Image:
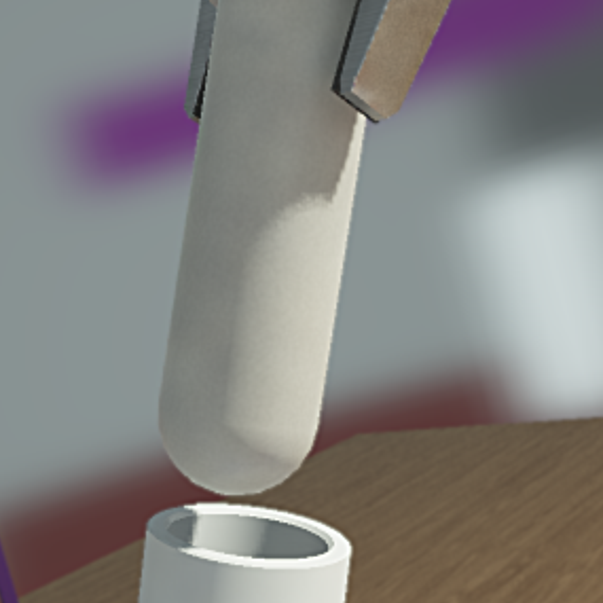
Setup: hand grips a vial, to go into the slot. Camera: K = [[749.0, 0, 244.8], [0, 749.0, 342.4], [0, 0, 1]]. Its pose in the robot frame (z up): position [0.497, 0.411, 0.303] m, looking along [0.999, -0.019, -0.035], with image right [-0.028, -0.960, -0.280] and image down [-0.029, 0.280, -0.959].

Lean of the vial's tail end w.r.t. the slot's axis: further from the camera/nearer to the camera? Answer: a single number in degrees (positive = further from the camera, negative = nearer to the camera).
0
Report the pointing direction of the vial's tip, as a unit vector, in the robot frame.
[0.01, 0.42, -0.91]
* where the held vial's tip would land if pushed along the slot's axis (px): (220, 535)
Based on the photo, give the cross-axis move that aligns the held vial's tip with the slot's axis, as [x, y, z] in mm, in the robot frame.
[4.7, -4.6, -1.9]
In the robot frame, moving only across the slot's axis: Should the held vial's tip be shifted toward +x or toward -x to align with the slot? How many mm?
+x, 4.7 mm
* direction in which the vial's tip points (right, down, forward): [-0.15, 0.99, 0.03]
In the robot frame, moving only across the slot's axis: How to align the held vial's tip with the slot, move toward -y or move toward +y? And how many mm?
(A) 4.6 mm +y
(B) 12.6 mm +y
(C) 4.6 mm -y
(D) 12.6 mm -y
C
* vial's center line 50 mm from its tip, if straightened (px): (260, 192)
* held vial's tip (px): (225, 491)
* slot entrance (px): (249, 531)
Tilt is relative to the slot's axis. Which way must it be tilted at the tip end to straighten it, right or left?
right
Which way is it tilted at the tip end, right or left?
left
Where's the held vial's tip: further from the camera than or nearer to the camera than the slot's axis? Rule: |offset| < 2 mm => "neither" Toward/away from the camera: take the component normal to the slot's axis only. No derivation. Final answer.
nearer
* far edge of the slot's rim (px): (250, 511)
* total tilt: 2°
